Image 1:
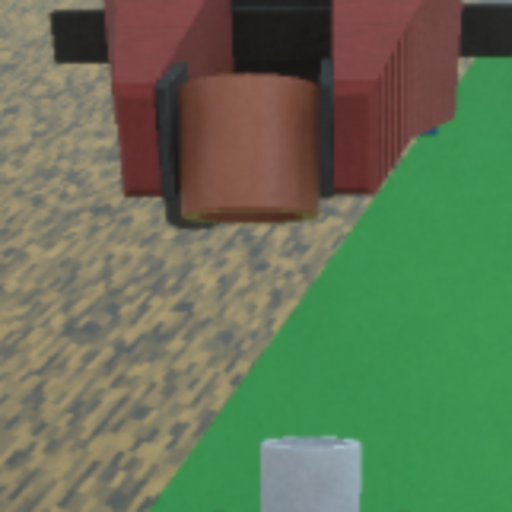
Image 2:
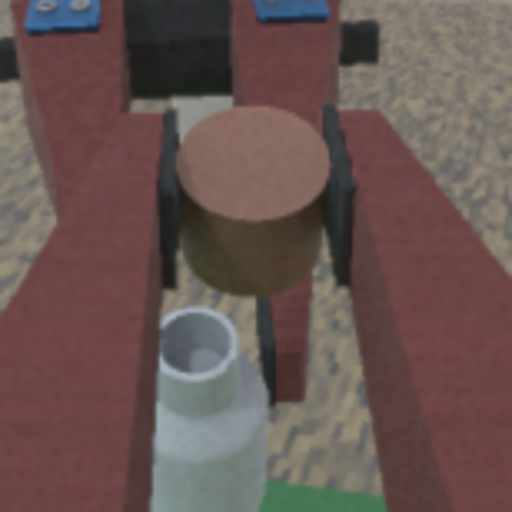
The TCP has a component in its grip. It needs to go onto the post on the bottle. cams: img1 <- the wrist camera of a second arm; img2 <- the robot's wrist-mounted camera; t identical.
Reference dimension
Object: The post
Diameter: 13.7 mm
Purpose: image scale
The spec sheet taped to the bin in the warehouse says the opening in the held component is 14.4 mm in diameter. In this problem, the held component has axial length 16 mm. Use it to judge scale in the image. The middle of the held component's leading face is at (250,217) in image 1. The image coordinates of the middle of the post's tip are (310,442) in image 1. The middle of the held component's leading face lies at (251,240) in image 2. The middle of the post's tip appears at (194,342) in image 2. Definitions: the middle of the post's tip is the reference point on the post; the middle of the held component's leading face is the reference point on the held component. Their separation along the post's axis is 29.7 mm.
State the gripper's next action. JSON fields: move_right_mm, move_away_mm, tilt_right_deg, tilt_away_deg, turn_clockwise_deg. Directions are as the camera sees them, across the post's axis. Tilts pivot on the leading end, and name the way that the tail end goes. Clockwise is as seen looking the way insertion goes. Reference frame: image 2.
{"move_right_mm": -8.3, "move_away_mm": 4.1, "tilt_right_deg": 0, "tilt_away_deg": 1, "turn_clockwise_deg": 0}
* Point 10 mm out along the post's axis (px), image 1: (311,367)
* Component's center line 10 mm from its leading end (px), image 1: (250,138)
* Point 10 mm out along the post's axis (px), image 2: (192,304)
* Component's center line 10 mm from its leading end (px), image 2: (252,192)
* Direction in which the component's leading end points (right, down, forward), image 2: [0.00, 0.66, 0.75]
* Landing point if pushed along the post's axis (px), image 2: (249,364)
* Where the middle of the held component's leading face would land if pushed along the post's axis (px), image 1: (251,438)

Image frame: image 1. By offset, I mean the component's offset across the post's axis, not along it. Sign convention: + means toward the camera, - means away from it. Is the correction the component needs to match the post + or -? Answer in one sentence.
The correction is +.

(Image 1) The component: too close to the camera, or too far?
Too far
